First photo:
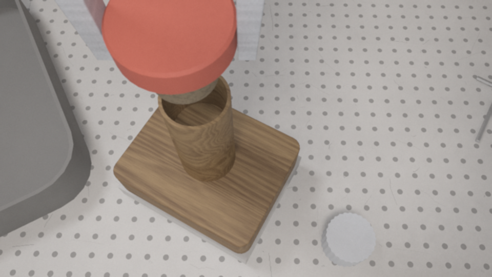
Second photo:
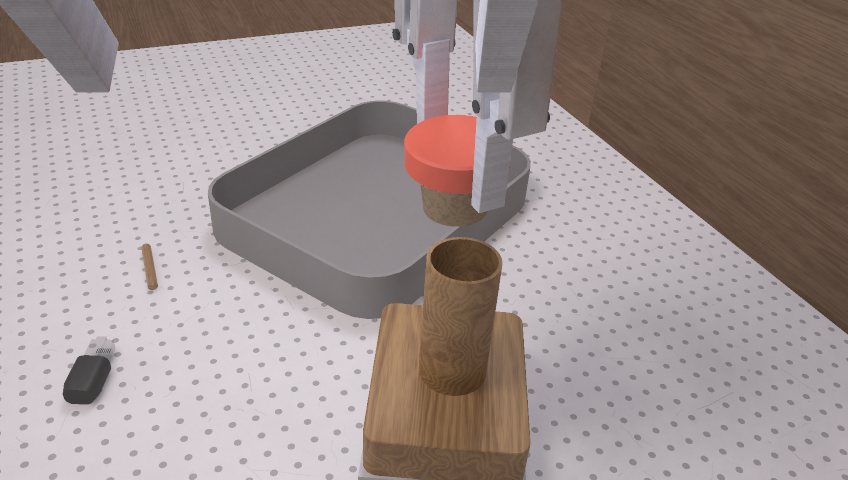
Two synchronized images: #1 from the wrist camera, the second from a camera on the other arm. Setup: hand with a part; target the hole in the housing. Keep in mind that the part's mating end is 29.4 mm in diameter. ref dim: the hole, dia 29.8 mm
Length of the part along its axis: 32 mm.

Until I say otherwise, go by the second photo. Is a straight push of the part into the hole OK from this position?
No. Swing the part's top 2° right, pivoting on its leading end. Shift the part 6.1 mm right and 3.9 mm to the far side. Then push it straight in.
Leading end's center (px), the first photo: x=184, y=73
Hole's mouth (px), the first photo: x=194, y=96
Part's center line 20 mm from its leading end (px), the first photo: x=175, y=40
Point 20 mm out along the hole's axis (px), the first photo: x=188, y=71
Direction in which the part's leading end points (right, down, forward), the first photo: [0.00, 0.38, 0.93]
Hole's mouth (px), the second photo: x=464, y=259
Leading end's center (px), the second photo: x=455, y=207
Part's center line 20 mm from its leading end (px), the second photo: x=457, y=165
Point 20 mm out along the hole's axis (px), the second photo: x=468, y=221
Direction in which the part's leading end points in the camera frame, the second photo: [-0.01, 0.79, 0.61]
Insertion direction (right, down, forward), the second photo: [-0.05, 0.81, 0.59]
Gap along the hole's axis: 29.0 mm
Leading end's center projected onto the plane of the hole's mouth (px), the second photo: x=449, y=263
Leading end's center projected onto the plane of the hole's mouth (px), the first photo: x=193, y=111
